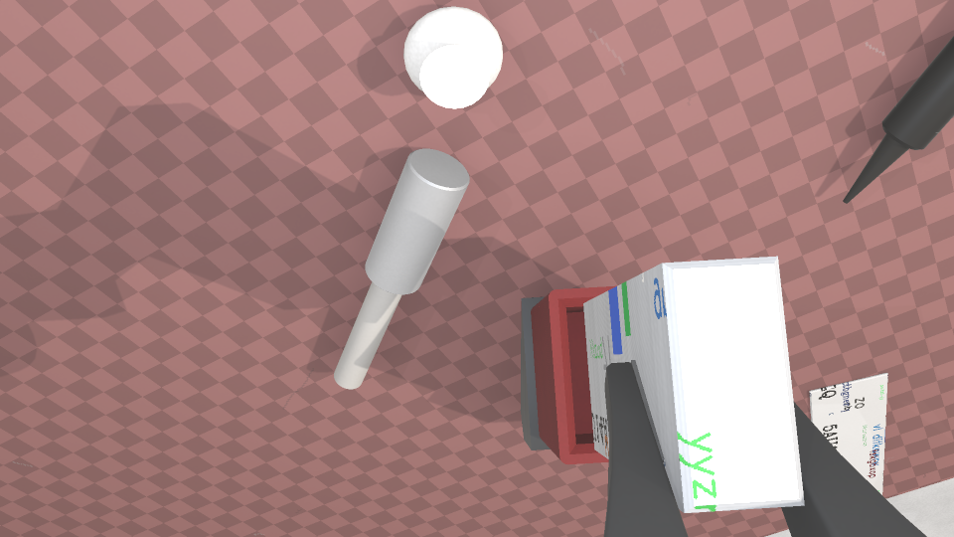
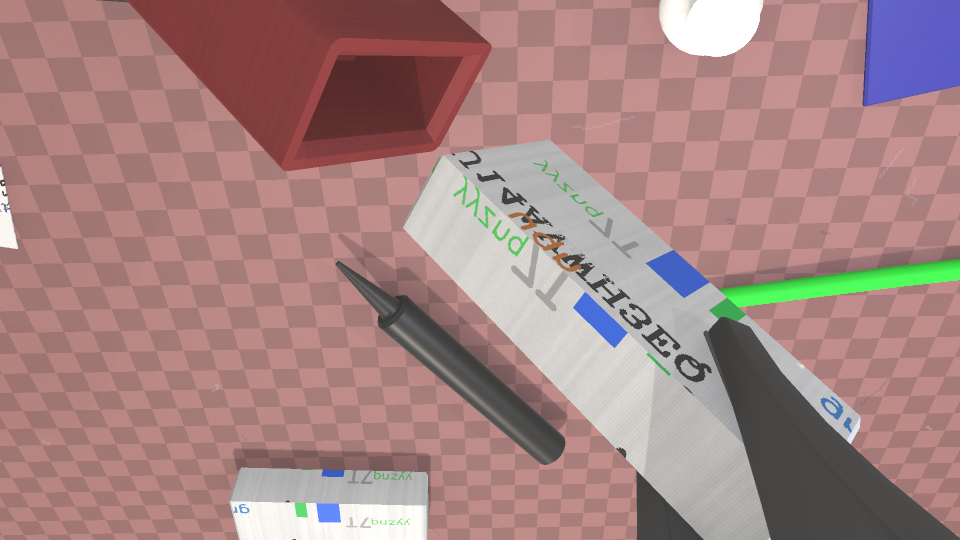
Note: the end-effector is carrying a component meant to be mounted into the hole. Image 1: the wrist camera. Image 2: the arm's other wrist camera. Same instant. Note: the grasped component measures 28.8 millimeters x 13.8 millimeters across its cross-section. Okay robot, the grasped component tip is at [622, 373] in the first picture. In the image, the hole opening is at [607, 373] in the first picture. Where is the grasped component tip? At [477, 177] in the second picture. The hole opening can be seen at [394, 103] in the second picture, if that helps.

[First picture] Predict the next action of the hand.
It's lined up and straight, so slide it straight in.
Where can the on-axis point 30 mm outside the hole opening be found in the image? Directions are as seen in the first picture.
[636, 375]
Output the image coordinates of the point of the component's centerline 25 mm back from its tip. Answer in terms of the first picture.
[652, 375]
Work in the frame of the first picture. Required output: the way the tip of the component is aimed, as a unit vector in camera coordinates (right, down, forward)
[-0.01, 0.12, 0.99]
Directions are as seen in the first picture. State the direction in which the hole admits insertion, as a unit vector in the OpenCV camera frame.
[-0.01, 0.12, 0.99]
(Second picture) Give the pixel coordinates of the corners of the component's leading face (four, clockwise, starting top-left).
[440, 155], [540, 141], [506, 195], [405, 218]
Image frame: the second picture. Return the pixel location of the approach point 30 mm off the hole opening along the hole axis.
[515, 219]
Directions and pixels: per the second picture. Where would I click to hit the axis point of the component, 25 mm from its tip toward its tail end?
[588, 283]
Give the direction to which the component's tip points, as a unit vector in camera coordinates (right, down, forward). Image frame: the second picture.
[-0.67, -0.67, 0.32]
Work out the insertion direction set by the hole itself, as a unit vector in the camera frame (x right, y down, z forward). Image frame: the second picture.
[-0.67, -0.67, 0.32]
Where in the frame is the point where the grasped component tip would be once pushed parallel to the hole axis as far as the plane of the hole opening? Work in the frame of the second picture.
[396, 100]
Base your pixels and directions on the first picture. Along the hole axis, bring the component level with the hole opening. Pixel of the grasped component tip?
[604, 372]
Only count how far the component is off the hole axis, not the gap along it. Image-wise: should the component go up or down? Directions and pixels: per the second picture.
Down
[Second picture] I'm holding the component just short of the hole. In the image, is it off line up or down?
up
